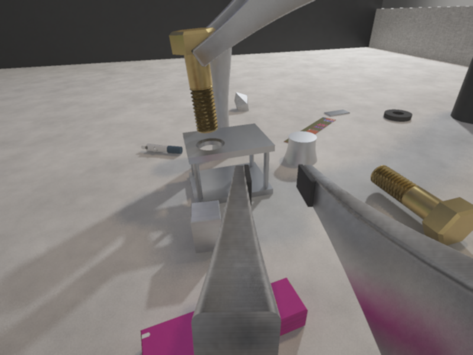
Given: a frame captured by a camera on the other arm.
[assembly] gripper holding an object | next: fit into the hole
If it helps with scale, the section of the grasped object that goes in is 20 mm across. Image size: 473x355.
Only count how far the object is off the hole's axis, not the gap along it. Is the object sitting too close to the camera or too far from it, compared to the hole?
Too far
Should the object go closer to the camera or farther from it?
Closer
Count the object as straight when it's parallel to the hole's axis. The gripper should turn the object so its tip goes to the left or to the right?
So the tip goes to the left.
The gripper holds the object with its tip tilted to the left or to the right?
The tip is tilted to the right.
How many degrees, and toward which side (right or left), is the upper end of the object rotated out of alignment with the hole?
3° to the left
